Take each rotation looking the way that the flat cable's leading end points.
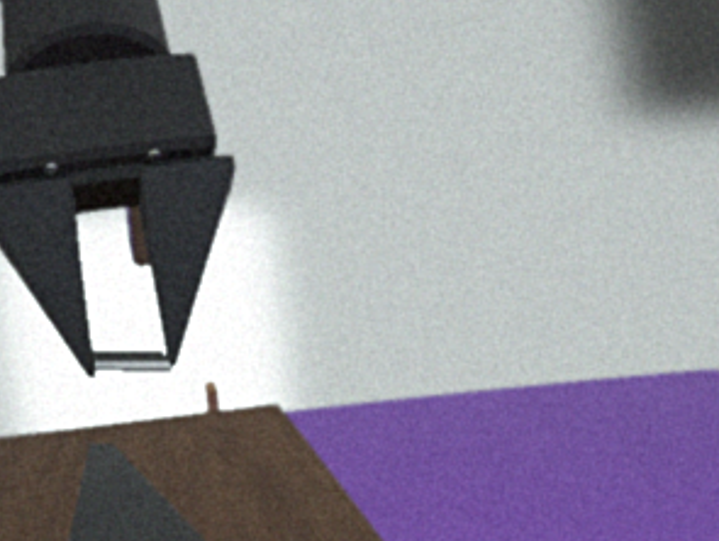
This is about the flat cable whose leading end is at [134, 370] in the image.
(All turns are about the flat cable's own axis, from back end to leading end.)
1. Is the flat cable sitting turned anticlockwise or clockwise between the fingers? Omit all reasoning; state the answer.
anticlockwise
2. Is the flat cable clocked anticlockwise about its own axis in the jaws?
yes
